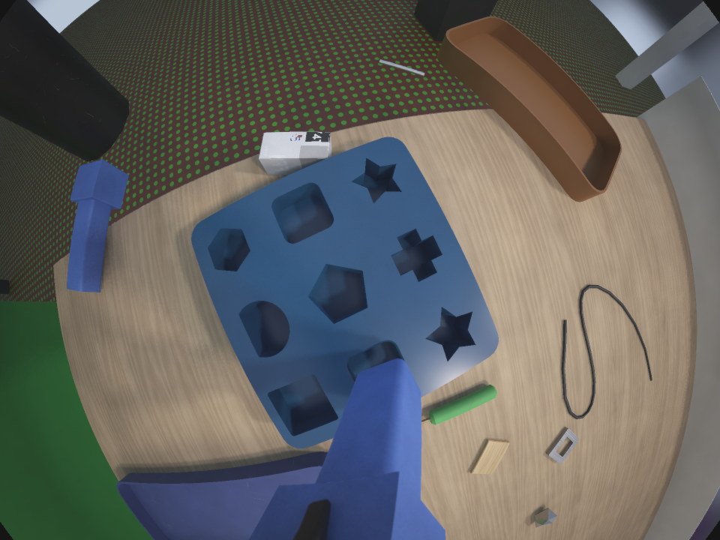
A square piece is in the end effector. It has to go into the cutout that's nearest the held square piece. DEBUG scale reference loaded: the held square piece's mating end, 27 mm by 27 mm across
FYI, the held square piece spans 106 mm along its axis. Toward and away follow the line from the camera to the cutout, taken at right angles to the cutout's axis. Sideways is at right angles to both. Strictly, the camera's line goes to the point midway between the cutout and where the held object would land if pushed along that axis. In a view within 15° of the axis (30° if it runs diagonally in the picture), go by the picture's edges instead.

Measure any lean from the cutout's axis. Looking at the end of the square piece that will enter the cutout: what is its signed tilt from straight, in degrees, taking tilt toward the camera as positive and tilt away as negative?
8°

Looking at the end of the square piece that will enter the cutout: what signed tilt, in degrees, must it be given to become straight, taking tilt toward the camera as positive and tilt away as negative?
-8°

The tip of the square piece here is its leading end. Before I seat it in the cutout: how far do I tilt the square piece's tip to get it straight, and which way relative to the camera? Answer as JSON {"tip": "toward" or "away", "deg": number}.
{"tip": "away", "deg": 8}

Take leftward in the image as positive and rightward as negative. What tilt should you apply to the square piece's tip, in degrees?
19°

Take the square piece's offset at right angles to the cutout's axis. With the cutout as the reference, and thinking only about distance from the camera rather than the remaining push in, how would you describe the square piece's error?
Further from the camera than the target

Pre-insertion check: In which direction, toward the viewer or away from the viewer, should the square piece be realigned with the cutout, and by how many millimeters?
Toward the viewer, 5 mm

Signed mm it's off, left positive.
-2 mm
